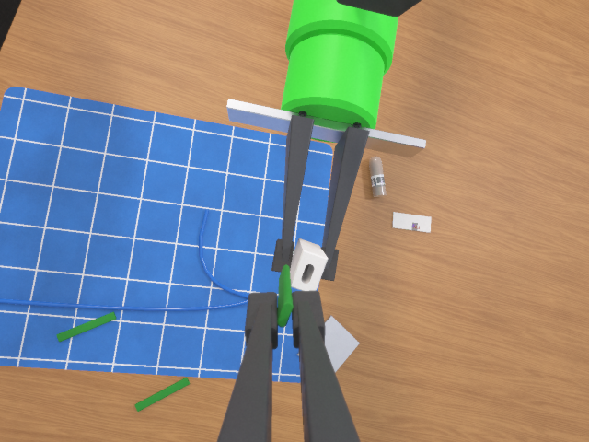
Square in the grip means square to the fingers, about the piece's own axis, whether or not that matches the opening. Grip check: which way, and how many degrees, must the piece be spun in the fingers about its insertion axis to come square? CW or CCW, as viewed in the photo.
CCW 21°
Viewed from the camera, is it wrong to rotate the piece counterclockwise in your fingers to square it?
No
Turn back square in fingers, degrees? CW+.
-21°
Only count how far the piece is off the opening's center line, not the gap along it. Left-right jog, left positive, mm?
-12.2 mm
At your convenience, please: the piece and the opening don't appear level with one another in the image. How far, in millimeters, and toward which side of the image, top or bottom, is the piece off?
Toward the top, 0.9 mm
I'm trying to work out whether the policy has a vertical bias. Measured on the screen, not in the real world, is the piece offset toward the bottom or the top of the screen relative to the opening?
Top
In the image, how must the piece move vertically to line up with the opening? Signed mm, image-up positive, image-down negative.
-0.9 mm
